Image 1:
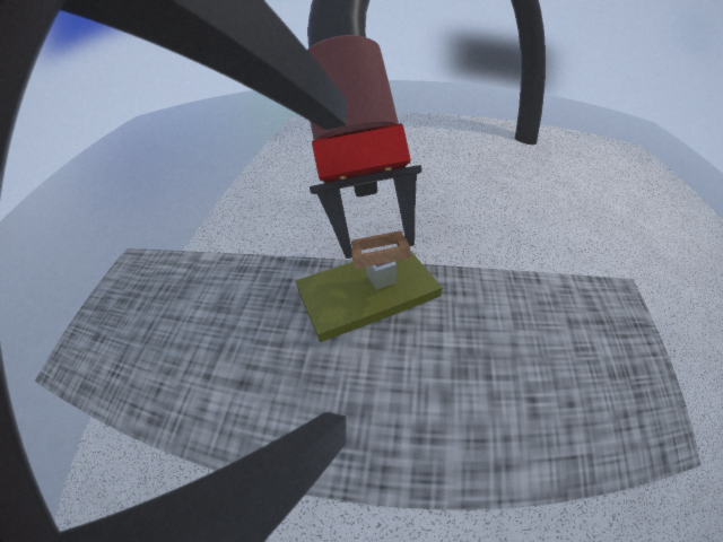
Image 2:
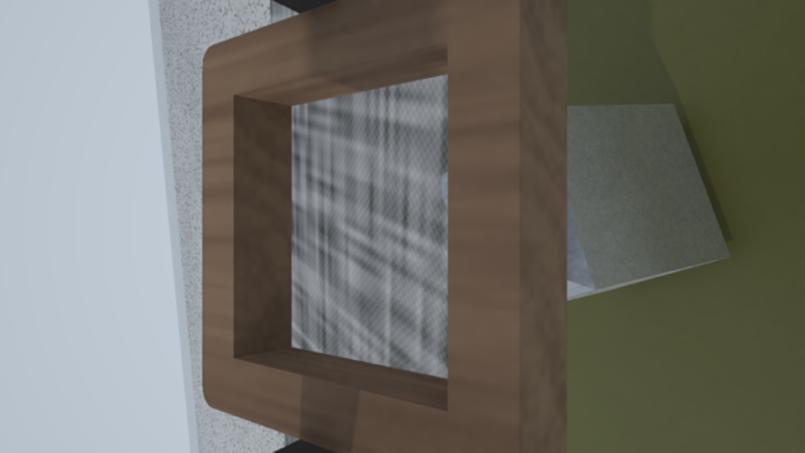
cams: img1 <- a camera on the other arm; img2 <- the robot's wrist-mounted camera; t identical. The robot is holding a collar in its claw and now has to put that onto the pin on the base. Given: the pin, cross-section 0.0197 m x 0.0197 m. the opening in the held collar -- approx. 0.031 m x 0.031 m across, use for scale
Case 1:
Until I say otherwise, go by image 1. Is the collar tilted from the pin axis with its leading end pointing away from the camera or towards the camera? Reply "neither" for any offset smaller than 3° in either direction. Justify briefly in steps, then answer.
If it were straight, the collar would be seen about 50° from end-on
It's seen about 69° from end-on
Its rear end leans 69 - 50 = 19° away from the camera, so its leading end points towards the camera
So: Towards
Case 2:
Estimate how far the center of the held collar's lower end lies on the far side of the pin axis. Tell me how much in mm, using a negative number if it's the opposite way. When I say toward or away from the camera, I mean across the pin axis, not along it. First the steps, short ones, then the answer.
Image 1: leading end at [380, 253], pin at [381, 259]
Image 2: leading end at [380, 226], pin at [493, 226]
Let g be the gap along the axis, d the offset away from image 1's camera, and s the offset to the right in image 1
s ≈ -0.5 mm
In image 1 it looks 4.8 mm out along the axis: 0.75 g + 0.66 d = 4.8
In image 2 it looks 12.3 mm out along the axis: 0.78 g - 0.6 d + 0.15 s = 12.3
Solving: g = 11.5 mm, d = -5.7 mm
So: -5.7
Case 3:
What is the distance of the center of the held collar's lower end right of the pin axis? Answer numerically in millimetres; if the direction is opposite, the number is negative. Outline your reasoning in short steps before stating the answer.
Leading end at [380, 253], pin at [381, 259]
Gap along the axis ≈ 11.4 mm
Pushed straight on, it lands at [380, 263]
Its miss has a component of 0.6 px left
Scale that way ≈ 1.17 px/mm
Offset = 0.6 / 1.17 = 0.5 mm
So: -0.5
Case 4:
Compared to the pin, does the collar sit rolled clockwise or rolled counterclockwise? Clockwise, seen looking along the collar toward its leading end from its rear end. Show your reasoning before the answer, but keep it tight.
Across its leading end, its midline runs from [353, 258] to [406, 248]
Matched to the pin, that would run from [355, 261] to [404, 245]
So it's rolled about 18° clockwise
So: Clockwise
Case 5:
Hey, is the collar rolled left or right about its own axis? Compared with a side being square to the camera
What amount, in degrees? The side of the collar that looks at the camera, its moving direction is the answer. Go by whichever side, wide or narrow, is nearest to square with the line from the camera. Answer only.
Right, 2°
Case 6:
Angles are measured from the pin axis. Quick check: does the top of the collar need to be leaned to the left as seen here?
No.
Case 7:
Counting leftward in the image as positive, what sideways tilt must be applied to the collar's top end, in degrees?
-9°
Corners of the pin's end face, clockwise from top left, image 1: [369, 256], [385, 251], [393, 261], [376, 267]
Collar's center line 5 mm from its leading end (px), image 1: [379, 247]
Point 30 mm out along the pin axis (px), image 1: [380, 230]
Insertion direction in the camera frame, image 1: [0.05, 0.73, 0.69]
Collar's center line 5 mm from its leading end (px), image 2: [348, 226]
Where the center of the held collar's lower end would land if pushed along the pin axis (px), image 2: [463, 215]
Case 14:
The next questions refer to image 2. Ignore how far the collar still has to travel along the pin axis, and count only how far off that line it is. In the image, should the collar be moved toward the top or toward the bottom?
Bottom
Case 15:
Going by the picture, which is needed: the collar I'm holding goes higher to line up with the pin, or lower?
lower
